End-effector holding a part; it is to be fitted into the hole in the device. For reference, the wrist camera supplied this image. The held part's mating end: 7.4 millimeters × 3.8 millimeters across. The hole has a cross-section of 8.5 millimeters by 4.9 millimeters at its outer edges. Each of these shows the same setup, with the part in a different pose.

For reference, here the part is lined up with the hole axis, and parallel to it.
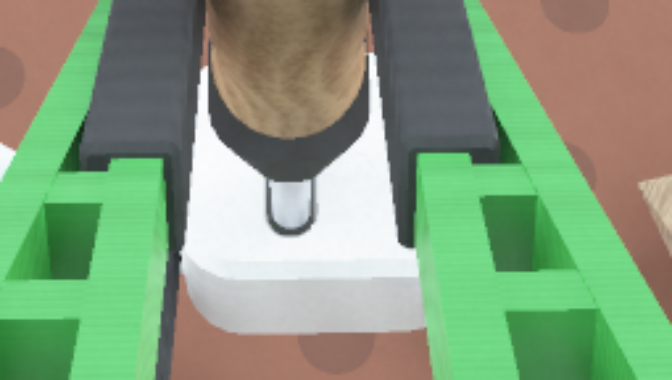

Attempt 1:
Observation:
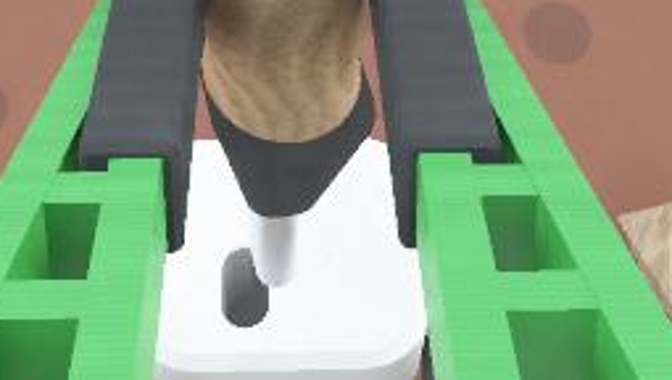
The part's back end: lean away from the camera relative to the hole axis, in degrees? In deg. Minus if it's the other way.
11
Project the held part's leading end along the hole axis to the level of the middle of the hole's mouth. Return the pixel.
(273, 285)
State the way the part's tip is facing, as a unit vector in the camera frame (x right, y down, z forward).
[-0.04, 0.70, 0.71]
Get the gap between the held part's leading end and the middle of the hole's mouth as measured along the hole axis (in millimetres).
7.7 mm

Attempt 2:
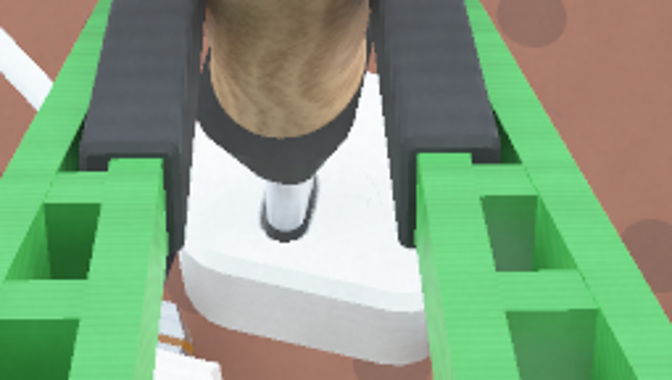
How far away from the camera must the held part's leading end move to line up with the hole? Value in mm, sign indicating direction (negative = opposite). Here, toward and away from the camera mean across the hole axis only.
-0.3
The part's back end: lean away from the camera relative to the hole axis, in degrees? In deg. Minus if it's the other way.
0
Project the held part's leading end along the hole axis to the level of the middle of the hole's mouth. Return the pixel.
(290, 199)
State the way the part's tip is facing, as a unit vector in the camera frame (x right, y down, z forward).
[0.00, 0.57, 0.82]
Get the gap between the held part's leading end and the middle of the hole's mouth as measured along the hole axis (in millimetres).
0.2 mm

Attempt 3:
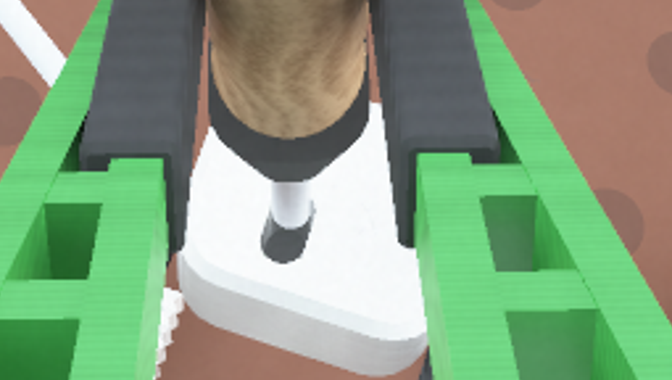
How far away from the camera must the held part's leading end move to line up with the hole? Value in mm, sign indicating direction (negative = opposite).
0.2
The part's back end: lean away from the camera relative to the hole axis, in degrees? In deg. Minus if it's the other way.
4
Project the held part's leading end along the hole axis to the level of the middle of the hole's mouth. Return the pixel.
(285, 226)
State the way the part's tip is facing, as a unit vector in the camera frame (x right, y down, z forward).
[0.00, 0.56, 0.83]
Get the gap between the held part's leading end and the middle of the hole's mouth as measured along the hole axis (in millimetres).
9.4 mm

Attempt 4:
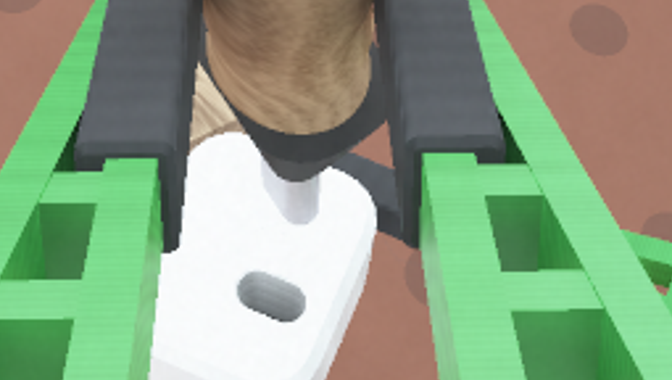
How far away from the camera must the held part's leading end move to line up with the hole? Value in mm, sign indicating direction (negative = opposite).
0.5
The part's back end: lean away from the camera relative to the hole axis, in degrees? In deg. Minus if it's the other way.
0
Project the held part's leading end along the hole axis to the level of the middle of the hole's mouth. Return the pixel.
(283, 300)
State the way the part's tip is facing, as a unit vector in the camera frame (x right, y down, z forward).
[0.00, 0.56, 0.83]
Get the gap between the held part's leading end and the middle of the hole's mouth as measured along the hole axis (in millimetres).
29.0 mm

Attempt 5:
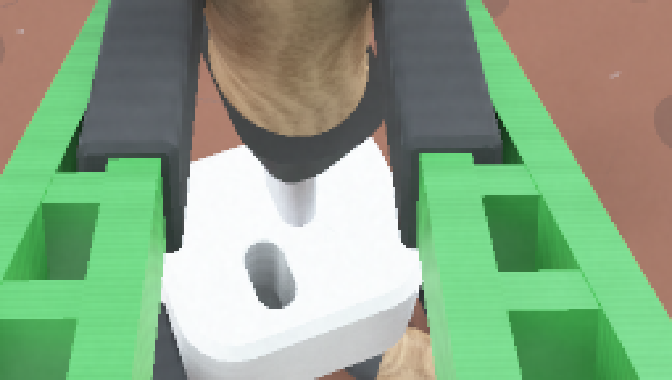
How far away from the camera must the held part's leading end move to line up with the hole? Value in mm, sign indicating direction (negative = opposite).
1.8
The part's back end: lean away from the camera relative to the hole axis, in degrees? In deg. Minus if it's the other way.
-1
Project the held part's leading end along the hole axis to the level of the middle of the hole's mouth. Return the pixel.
(280, 289)
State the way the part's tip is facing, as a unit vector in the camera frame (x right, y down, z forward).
[0.00, 0.56, 0.83]
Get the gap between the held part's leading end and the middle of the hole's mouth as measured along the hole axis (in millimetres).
24.5 mm

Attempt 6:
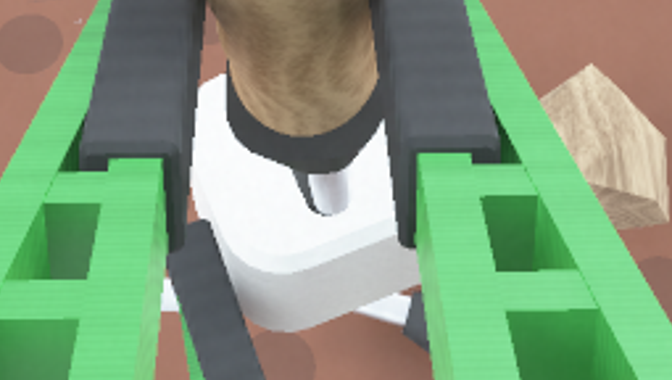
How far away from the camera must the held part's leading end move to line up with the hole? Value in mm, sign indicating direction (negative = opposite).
3.5
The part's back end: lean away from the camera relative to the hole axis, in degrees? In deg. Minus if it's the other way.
-5
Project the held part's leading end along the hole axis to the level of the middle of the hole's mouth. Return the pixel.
(332, 209)
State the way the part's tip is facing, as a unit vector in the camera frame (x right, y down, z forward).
[0.10, 0.53, 0.84]
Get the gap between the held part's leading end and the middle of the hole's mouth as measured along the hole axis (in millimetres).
6.2 mm

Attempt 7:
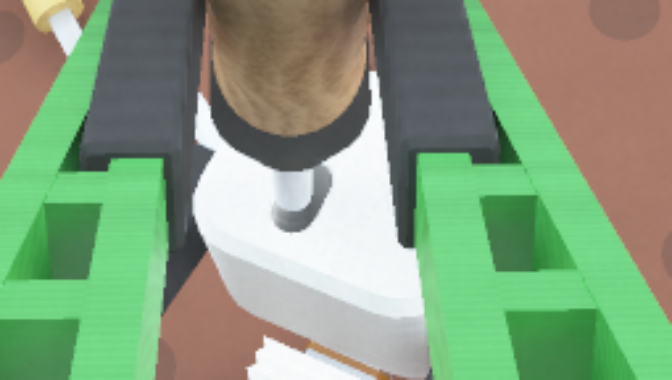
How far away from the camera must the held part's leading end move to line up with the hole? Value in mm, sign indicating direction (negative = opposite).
-0.2
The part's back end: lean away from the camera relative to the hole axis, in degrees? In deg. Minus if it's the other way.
-9
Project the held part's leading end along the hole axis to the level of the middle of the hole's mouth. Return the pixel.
(298, 195)
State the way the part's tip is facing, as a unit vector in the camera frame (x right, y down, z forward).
[0.01, 0.52, 0.86]
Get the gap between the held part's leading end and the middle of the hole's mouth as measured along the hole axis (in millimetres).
3.6 mm
